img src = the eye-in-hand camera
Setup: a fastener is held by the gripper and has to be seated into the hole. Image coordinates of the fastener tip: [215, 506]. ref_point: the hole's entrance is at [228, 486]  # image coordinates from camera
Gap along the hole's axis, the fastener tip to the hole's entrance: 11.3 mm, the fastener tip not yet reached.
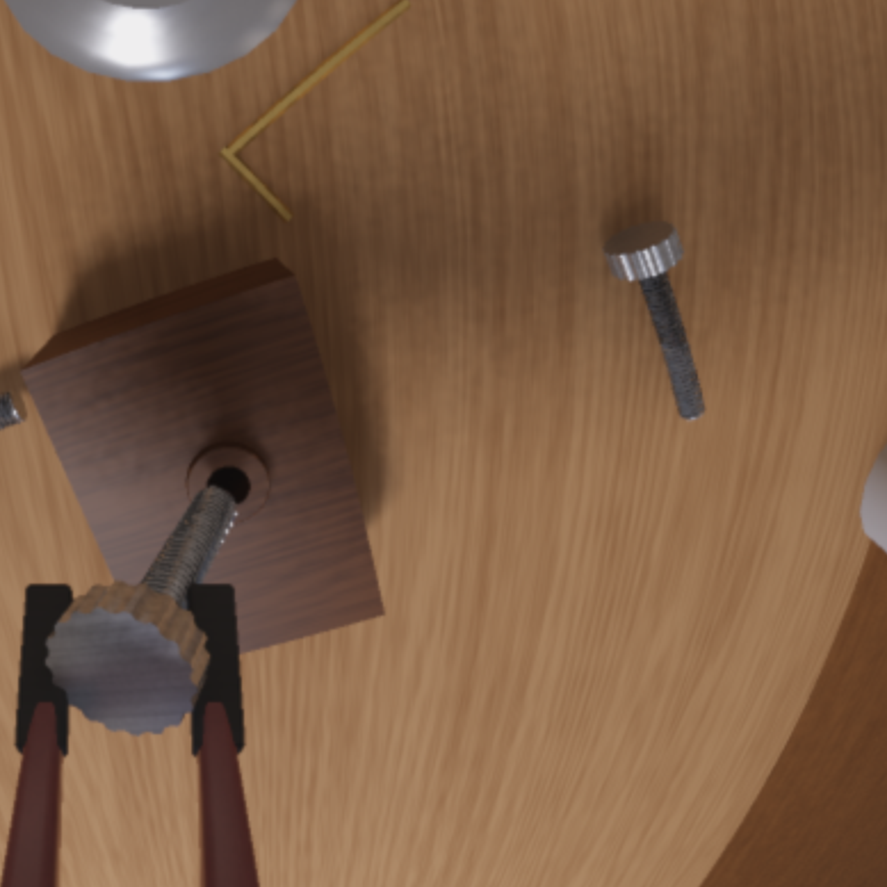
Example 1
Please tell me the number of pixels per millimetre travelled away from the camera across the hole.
3.9
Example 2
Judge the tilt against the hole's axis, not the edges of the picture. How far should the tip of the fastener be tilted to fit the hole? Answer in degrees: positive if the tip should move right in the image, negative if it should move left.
-14°
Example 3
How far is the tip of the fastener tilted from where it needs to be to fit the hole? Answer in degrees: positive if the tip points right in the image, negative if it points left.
+14°
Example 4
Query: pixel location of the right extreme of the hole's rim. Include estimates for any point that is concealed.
[250, 485]
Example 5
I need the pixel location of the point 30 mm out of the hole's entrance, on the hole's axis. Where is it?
[233, 550]
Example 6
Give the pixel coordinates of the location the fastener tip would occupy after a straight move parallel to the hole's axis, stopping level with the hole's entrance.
[214, 484]
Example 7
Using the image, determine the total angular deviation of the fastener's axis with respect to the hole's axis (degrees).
14
